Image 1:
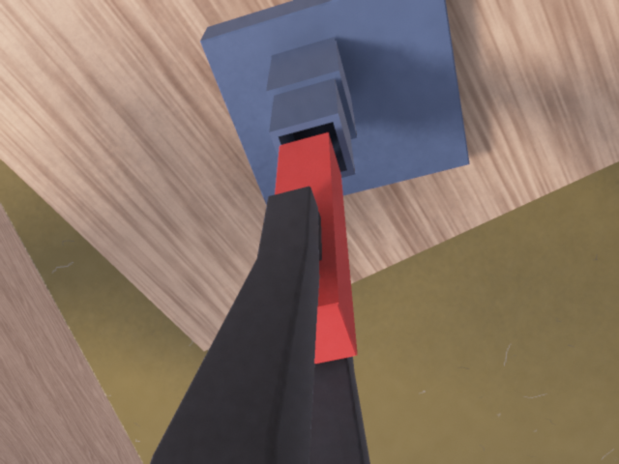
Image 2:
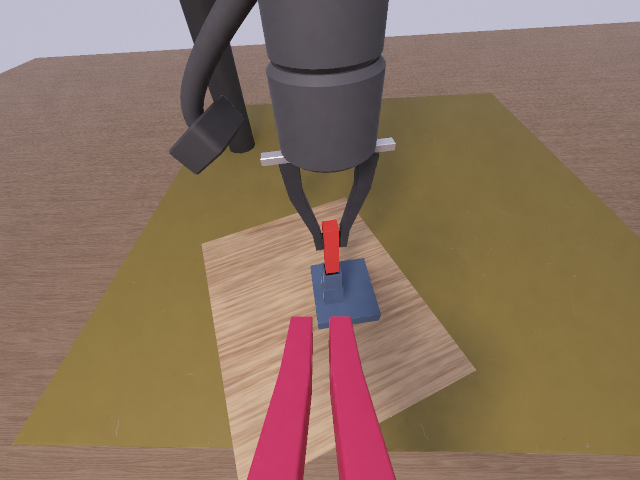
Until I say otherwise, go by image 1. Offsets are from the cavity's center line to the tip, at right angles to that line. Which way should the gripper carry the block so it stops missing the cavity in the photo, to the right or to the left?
It should carry it to the right.
